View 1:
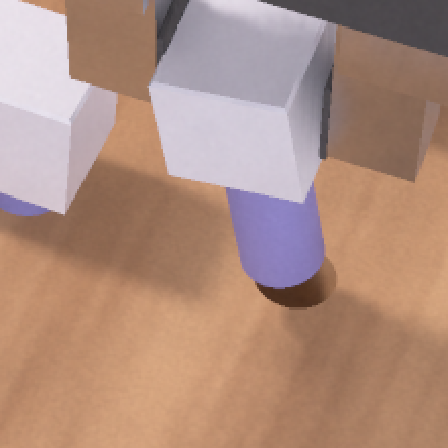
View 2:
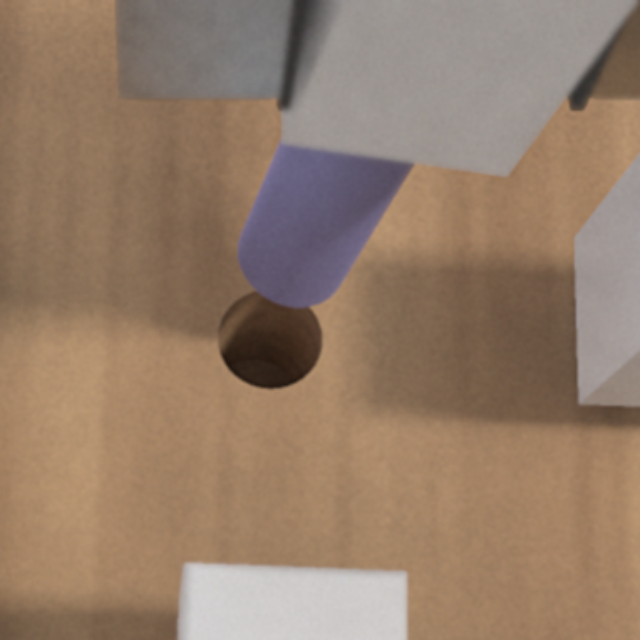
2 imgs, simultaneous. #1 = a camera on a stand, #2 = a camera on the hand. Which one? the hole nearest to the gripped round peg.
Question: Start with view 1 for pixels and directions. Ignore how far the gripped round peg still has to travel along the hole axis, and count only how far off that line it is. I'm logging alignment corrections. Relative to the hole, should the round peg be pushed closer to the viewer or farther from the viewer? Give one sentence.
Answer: It should be pushed farther from the viewer.

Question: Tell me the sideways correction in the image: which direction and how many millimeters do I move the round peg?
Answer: Right, 2 mm

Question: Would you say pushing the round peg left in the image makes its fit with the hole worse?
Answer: Yes

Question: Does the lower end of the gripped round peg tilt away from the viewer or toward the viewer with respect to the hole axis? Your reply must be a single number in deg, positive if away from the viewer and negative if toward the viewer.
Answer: 5

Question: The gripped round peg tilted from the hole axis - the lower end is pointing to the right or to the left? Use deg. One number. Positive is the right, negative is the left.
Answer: 12

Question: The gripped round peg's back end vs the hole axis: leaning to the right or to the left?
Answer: left

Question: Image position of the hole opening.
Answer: [294, 275]

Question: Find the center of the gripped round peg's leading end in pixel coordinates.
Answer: [284, 260]

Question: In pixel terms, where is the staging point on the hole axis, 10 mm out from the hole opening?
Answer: [302, 229]

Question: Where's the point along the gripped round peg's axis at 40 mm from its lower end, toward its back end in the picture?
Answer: [247, 74]

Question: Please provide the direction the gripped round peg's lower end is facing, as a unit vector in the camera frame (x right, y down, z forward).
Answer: [0.12, 0.63, 0.77]

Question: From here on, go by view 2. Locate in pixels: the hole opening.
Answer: [270, 339]

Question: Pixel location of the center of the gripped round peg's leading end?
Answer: [286, 267]

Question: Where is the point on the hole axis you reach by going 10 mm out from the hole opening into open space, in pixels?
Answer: [280, 299]

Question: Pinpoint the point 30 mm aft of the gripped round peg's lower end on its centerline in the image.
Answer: [401, 43]

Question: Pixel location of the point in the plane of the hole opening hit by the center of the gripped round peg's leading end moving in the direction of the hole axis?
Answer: [278, 300]

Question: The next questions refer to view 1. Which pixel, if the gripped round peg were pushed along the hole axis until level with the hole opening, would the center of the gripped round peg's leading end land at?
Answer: [278, 297]
